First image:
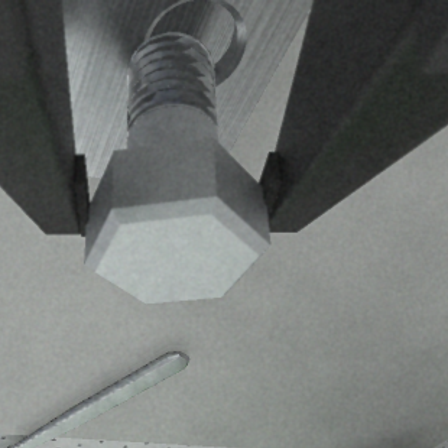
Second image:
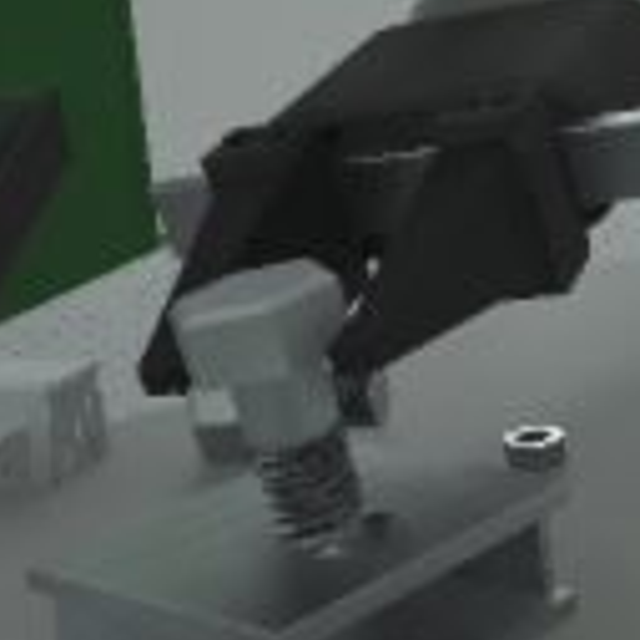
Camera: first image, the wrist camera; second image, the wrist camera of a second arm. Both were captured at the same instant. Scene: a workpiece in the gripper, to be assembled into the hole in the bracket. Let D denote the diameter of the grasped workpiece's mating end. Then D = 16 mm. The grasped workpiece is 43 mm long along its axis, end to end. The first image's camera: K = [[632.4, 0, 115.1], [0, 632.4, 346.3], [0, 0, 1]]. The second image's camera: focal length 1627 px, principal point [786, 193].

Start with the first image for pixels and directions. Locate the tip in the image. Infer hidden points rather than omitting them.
[170, 68]
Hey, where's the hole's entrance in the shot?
[193, 49]
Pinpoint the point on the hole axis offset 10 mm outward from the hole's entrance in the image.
[204, 82]
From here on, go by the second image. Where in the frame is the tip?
[323, 525]
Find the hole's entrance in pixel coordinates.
[355, 534]
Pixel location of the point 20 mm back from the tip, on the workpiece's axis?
[290, 417]
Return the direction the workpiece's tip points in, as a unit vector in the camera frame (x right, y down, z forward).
[0.21, 0.95, 0.25]
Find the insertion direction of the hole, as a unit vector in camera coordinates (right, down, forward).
[0.05, 0.98, 0.19]
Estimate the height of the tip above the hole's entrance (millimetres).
2
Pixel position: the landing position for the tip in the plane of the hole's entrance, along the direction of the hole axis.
[324, 537]
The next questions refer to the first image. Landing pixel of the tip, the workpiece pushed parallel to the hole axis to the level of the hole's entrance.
[168, 61]
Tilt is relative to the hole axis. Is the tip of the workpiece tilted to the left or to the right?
The tip is tilted to the right.
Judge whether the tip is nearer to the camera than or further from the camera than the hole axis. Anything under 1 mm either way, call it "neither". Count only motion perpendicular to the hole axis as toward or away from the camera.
neither
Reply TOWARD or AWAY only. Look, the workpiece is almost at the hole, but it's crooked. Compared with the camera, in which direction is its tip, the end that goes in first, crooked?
TOWARD
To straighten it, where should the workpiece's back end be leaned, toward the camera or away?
It should be leaned toward the camera.
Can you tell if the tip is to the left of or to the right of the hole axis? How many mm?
5 mm left
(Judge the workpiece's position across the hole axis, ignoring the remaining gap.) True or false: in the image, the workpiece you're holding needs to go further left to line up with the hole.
False
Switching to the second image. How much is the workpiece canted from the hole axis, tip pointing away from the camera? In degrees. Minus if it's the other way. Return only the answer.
1
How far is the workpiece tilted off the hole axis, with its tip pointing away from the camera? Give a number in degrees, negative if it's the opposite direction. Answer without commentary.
1
